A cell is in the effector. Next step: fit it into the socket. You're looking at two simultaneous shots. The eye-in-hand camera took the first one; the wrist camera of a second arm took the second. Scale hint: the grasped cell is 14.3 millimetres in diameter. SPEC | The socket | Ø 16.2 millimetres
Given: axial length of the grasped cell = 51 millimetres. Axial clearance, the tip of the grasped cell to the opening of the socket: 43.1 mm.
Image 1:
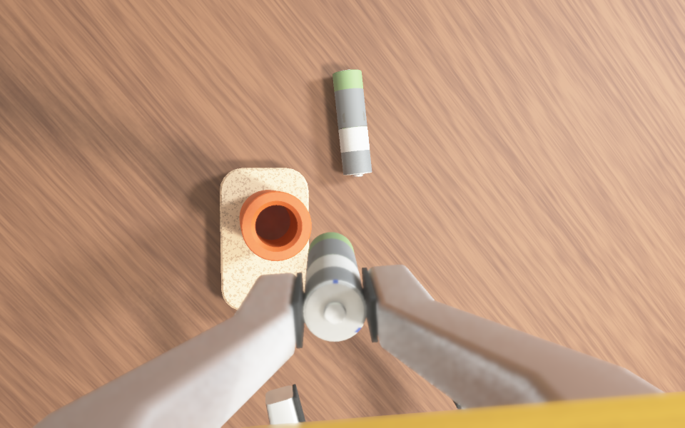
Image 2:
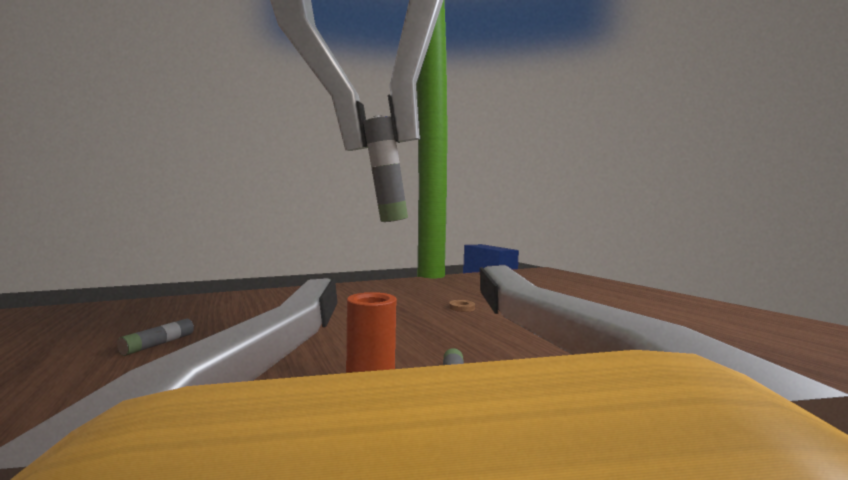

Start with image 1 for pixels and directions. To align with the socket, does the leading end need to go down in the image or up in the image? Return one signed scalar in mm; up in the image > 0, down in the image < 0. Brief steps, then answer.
Leading end at (330, 254), socket at (276, 226)
Gap along the axis ≈ 43.1 mm
Pushed straight in, it lands at (311, 240)
Its miss has a component of 14.6 px down in the image
Scale that way ≈ 2.61 px/mm
Offset = 14.6 / 2.61 = 5.6 mm
So: 5.6
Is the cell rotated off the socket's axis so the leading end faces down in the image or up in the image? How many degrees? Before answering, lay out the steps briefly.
Leading end at (330, 254)
50 mm back along its center line: (334, 311)
If it were straight, that would be at (370, 282)
The difference has a component of 28.5 px down in the image
At about 4.49 px/mm, that's 28.5 / 4.49 = 6.3 mm
Its tail end leans asin(6.3 / 50) = 7° that way, so its leading end points up in the image
So: up, 7°
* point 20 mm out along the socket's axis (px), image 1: (281, 230)
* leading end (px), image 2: (394, 219)
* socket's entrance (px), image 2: (371, 298)
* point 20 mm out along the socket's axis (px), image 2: (372, 261)
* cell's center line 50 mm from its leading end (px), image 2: (377, 118)
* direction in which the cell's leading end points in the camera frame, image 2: [0.15, 0.97, 0.17]
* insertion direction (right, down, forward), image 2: [-0.03, 1.00, 0.08]
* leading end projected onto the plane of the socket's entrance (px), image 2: (392, 302)
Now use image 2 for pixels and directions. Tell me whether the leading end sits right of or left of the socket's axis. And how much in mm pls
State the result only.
right, 11.0 mm
